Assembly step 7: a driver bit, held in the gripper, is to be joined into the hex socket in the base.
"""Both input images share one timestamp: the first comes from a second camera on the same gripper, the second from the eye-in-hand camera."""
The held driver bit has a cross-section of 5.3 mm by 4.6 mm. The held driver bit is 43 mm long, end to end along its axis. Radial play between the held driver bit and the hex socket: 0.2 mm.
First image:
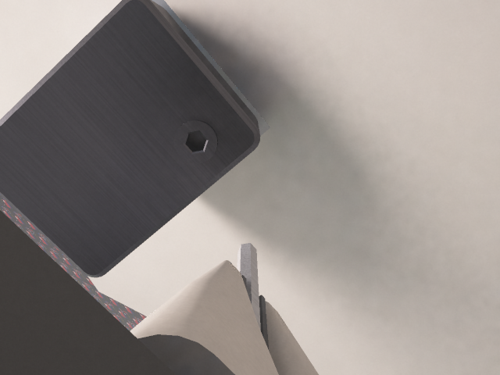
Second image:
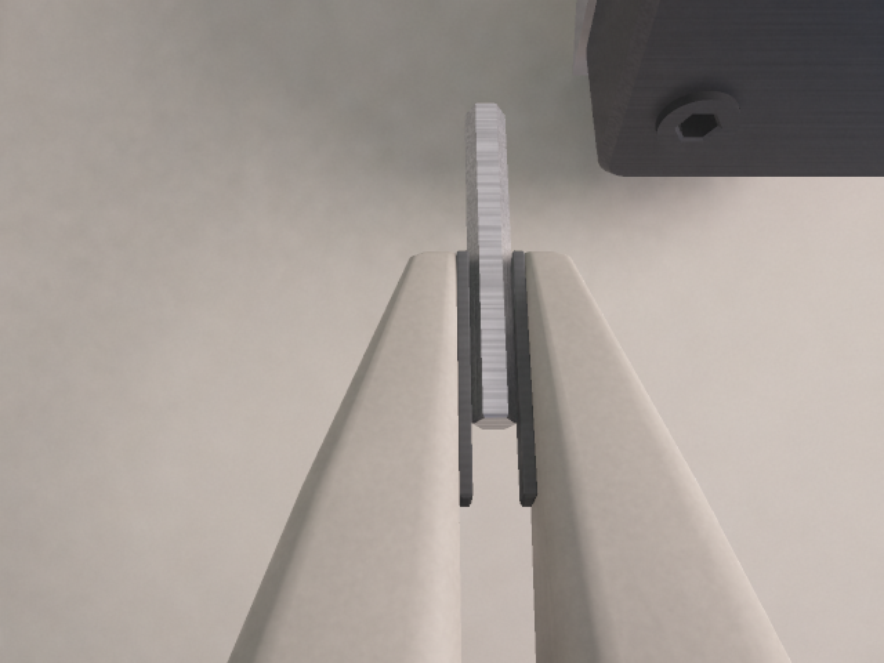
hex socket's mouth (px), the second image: [698, 128]
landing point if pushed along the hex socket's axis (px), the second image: [483, 85]
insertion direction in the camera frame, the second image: [0.00, -0.90, 0.44]
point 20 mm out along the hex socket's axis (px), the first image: [185, 158]
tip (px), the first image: [247, 250]
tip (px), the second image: [484, 113]
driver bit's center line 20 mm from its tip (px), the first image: [247, 286]
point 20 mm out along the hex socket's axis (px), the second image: [720, 245]
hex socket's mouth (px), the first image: [195, 142]
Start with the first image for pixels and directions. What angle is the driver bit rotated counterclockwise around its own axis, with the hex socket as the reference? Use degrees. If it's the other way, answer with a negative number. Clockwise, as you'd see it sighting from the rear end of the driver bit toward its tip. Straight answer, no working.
0.0
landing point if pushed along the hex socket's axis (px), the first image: [247, 243]
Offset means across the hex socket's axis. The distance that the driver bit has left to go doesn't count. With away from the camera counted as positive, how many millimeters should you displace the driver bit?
-26.4 mm
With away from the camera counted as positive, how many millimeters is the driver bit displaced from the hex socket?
26.4 mm
